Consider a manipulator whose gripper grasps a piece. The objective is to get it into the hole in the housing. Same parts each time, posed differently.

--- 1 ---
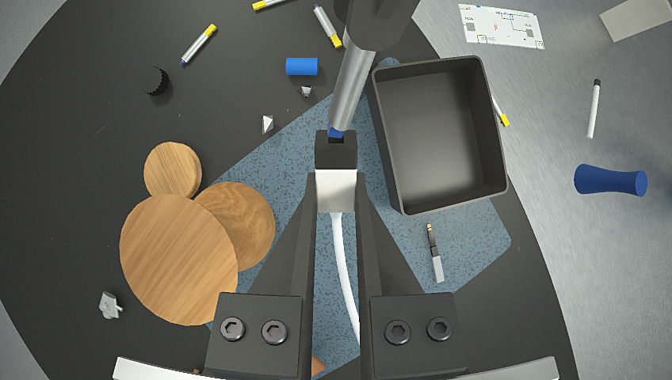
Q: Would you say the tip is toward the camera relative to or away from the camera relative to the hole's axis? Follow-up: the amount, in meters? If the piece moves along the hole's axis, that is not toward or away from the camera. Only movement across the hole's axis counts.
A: toward, 0.0010 m

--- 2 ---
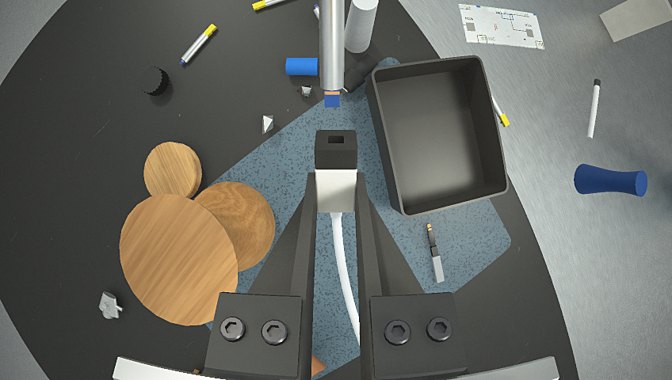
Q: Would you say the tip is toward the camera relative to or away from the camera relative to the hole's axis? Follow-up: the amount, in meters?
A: toward, 0.0003 m

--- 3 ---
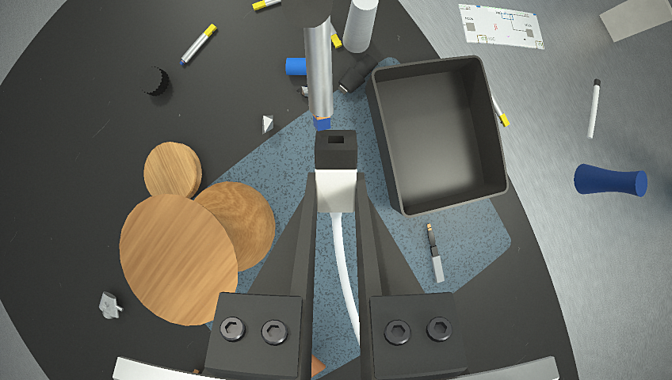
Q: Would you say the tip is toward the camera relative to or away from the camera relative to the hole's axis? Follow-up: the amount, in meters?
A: away, 0.0032 m

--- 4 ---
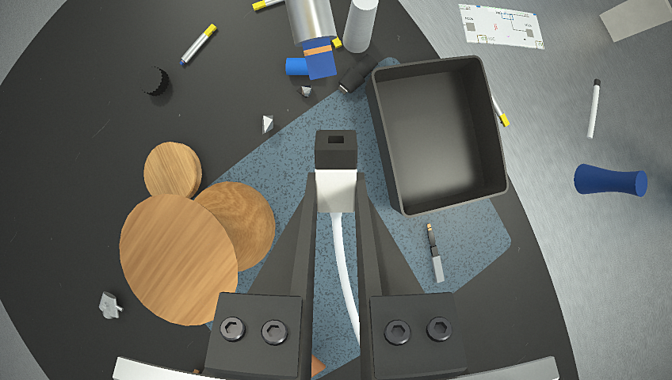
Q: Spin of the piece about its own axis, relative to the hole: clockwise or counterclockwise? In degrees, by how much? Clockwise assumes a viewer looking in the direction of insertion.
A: counterclockwise, 2.4°
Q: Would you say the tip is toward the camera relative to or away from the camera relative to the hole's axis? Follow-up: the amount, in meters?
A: toward, 0.0346 m

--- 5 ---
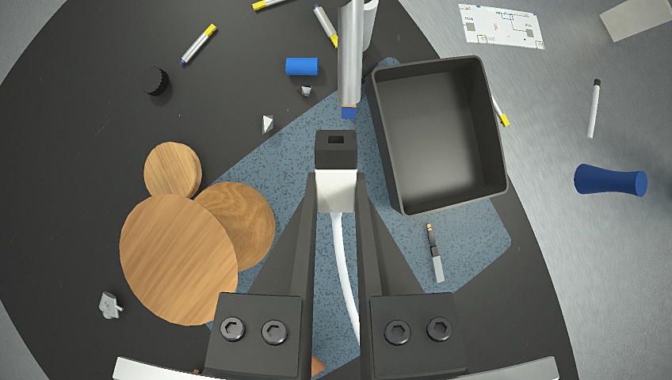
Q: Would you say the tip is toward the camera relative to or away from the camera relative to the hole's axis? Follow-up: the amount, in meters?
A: away, 0.0006 m

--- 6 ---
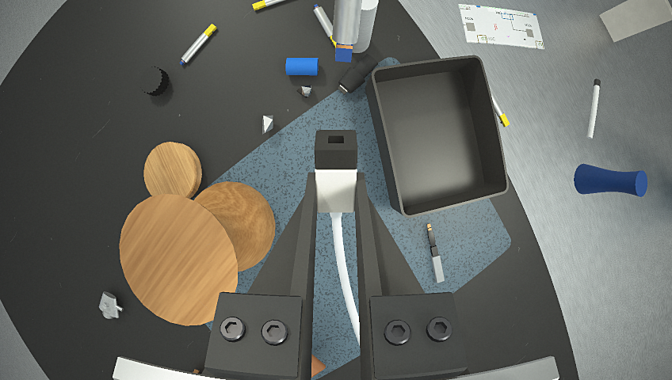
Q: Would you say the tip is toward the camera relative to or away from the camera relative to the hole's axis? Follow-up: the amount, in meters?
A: toward, 0.0005 m

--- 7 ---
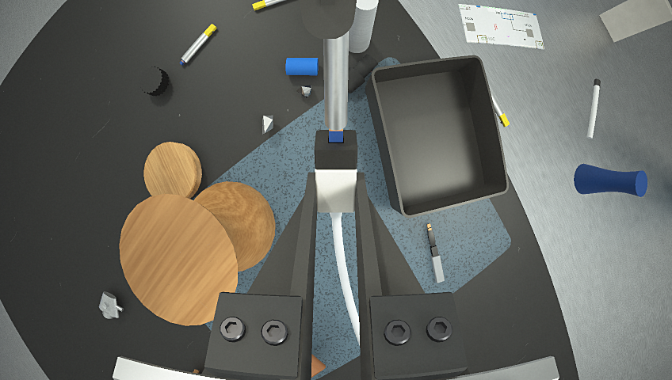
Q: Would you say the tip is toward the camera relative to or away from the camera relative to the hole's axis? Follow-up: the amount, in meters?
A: 0.0000 m

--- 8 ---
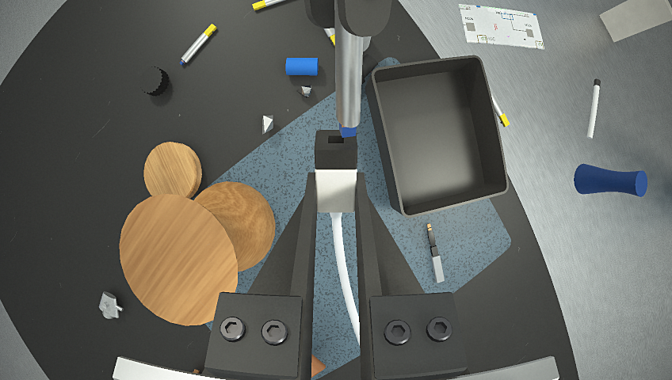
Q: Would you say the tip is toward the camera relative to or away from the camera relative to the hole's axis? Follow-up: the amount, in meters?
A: toward, 0.0003 m
